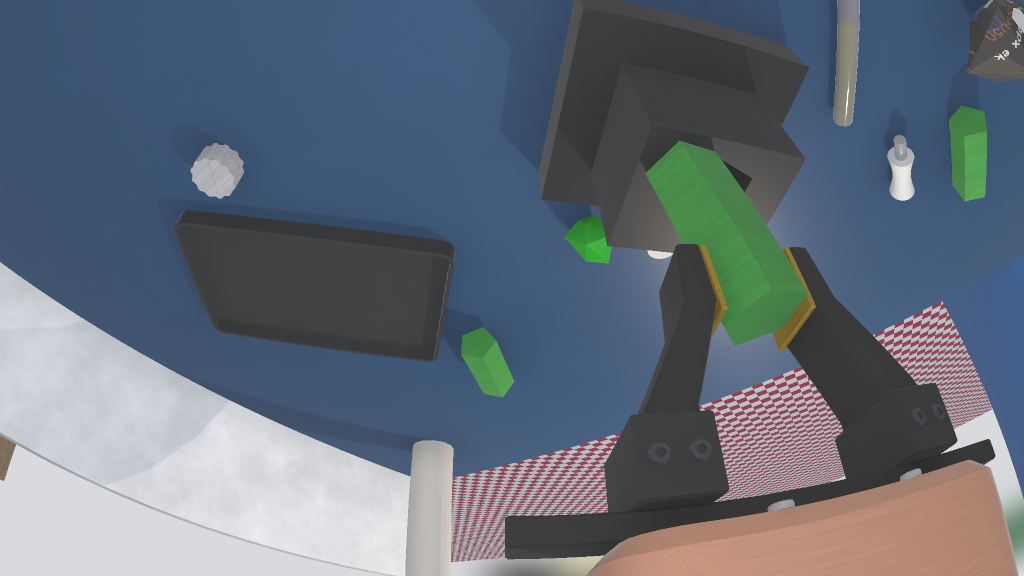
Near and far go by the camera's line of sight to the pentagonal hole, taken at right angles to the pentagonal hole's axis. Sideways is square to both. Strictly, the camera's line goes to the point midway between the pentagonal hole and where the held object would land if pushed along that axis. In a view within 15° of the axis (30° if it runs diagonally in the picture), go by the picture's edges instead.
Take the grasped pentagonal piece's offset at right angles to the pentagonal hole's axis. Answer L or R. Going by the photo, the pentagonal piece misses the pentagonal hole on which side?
L
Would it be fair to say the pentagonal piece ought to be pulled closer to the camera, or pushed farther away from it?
pushed
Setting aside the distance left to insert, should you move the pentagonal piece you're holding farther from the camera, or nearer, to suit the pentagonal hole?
Farther
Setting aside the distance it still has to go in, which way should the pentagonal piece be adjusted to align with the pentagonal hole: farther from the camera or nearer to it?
Farther
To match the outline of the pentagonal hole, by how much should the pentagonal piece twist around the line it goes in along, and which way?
Clockwise, 6.9°.
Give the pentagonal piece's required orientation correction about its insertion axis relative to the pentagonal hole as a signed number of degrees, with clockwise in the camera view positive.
6.9°
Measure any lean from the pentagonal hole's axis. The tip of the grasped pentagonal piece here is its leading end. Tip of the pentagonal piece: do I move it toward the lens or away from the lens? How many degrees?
Away from the lens, 6.3°
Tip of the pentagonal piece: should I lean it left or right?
Right.
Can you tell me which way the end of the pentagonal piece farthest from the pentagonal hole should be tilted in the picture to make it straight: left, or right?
Left
